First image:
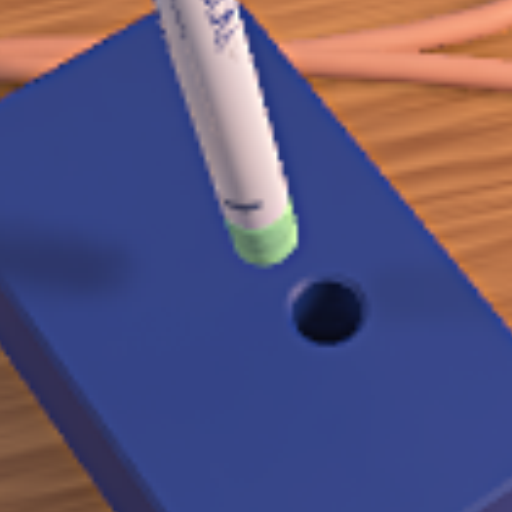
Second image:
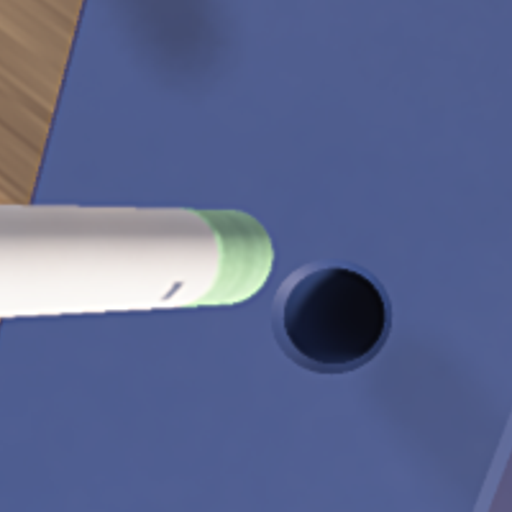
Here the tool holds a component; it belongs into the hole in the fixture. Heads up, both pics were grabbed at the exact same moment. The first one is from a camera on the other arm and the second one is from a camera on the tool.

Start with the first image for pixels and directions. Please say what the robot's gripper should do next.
Tilt the component's back end 5.2° right, pivoting on its leading end. Shift the component 8 mm right and 3 mm to the near side. Then push it straight in.
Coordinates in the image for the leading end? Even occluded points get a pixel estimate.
(266, 238)
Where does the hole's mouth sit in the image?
(326, 309)
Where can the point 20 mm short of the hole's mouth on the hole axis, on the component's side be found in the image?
(323, 246)
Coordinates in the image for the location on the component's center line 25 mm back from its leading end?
(240, 153)
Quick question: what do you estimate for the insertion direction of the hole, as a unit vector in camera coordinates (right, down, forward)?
[0.00, 0.50, 0.86]
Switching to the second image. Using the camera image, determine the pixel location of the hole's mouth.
(330, 316)
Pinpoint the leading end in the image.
(230, 256)
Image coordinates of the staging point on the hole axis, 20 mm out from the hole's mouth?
(257, 335)
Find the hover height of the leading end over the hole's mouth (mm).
18
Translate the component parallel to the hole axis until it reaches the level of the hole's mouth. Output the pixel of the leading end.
(298, 245)
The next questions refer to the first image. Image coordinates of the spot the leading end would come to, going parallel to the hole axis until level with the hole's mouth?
(272, 296)
